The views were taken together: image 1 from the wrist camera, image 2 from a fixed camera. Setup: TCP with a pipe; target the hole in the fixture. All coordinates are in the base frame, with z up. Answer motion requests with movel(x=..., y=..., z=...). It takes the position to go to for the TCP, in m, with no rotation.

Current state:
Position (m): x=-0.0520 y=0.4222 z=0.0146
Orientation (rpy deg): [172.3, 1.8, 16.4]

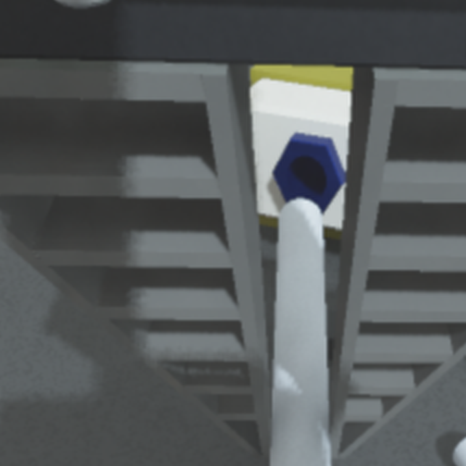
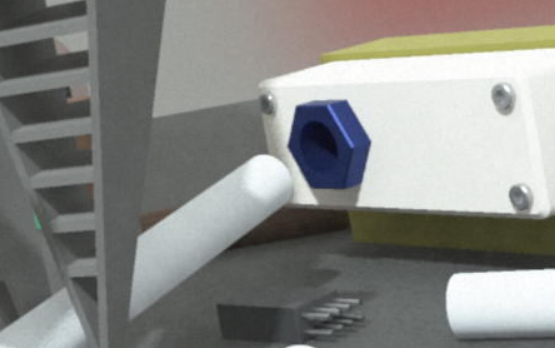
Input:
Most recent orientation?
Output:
[172.3, 1.8, 16.4]
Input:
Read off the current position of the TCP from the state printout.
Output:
x=-0.0520 y=0.4222 z=0.0146
